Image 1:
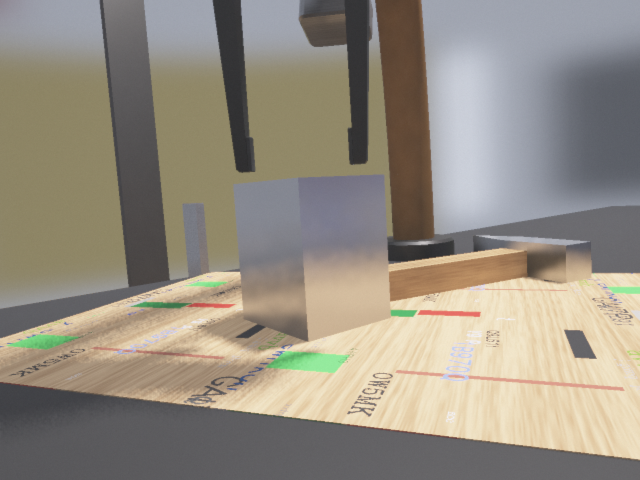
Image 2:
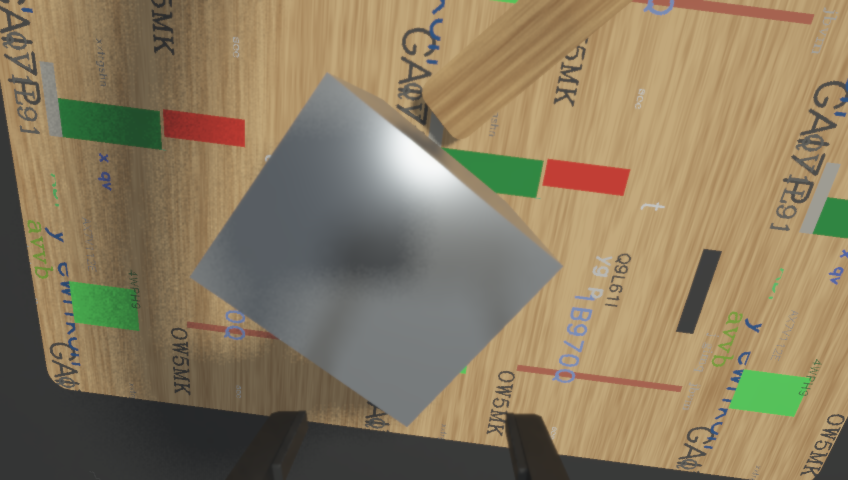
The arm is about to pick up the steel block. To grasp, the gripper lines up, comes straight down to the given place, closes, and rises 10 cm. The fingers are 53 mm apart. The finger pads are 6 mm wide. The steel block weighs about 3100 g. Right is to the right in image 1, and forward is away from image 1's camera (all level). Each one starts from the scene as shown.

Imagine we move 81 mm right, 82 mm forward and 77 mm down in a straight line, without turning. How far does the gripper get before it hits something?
About 12 mm

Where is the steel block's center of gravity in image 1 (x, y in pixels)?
(310, 250)

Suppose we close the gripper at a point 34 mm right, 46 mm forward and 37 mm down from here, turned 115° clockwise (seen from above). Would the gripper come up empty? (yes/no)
yes
